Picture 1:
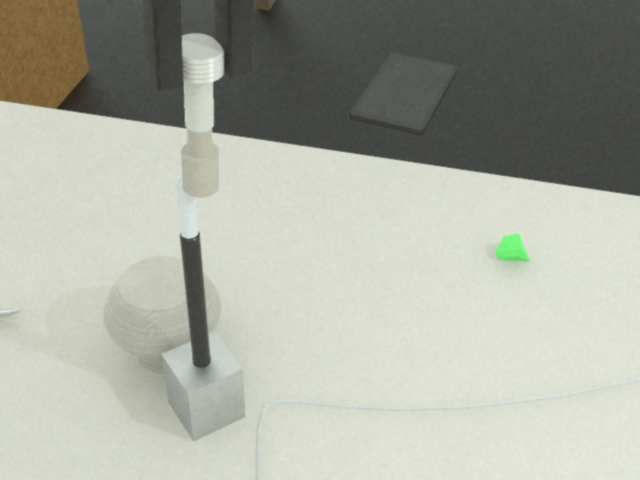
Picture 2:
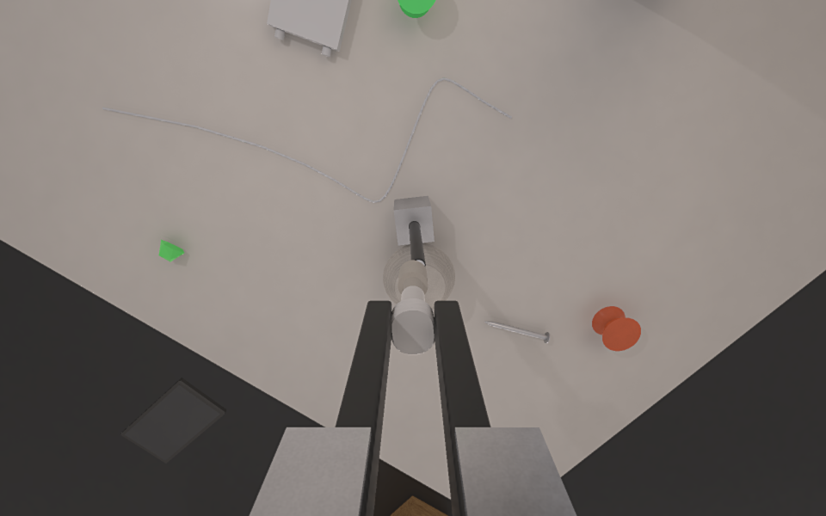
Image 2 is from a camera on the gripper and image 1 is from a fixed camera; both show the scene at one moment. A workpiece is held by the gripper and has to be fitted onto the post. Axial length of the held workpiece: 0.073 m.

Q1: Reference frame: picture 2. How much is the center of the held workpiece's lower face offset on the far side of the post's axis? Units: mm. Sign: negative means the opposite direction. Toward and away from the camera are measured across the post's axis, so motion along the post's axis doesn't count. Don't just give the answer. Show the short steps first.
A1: Picture 2: leading end at [412, 273], post at [420, 285]
Picture 1: leading end at [200, 186], post at [184, 180]
Let g be the gap along the axis, d the offset away from picture 2's camera, and s the offset to the right in picture 2
s ≈ -4.0 mm
In picture 2 it looks -8.0 mm out along the axis: 0.43 g + 0.9 d + 0.02 s = -8.0
In picture 1 it looks -3.6 mm out along the axis: 0.81 g + 0.55 d - 0.22 s = -3.6
Solving: g = 0.7 mm, d = -9.1 mm
Answer: -9.1
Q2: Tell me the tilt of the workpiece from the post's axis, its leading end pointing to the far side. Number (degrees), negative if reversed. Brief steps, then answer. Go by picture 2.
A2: If it were straight, the workpiece would be seen about 24° from end-on
It's seen about 20° from end-on
Its tail end leans 24 - 20 = 4° to the near side, so its leading end points to the far side
Answer: 4
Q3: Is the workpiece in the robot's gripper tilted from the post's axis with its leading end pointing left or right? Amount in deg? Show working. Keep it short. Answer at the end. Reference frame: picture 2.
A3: Leading end at [412, 273]
50 mm back along its center line: [412, 309]
If it were straight, that would be at [415, 314]
The difference has a component of 2.4 px left
At about 2.07 px/mm, that's 2.4 / 2.07 = 1.2 mm
Its tail end leans asin(1.2 / 50) = 1° that way, so its leading end points right
Answer: right, 1 degree
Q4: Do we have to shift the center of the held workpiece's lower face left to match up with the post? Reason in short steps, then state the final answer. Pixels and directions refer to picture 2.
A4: Leading end at [412, 273], post at [420, 285]
Gap along the axis ≈ 0.7 mm
Pushed straight on, it lands at [412, 272]
Its miss has a component of 6.6 px left
Scale that way ≈ 1.64 px/mm
Offset = 6.6 / 1.64 = 4.0 mm
Answer: no
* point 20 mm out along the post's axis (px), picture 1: [181, 144]
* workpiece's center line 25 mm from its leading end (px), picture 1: [199, 142]
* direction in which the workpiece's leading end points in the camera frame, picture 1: [-0.07, 0.74, 0.67]
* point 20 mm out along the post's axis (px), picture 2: [422, 301]
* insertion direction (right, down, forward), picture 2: [-0.03, -0.37, 0.93]
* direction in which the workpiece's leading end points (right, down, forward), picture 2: [0.00, -0.31, 0.95]
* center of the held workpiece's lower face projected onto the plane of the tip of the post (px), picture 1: [200, 187]
